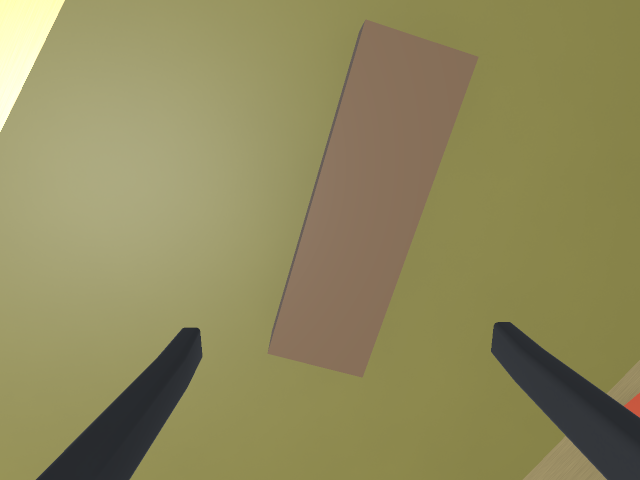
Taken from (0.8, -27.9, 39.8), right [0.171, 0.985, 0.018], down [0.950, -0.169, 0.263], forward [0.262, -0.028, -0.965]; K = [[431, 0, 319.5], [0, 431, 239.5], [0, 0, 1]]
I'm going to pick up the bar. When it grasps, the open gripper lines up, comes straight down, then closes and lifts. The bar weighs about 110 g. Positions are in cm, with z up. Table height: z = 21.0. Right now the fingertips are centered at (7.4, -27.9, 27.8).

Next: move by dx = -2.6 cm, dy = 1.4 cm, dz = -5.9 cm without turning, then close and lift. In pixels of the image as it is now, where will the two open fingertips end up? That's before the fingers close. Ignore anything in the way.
(254, 215) and (466, 212)

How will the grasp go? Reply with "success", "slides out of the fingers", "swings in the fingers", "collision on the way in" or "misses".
success
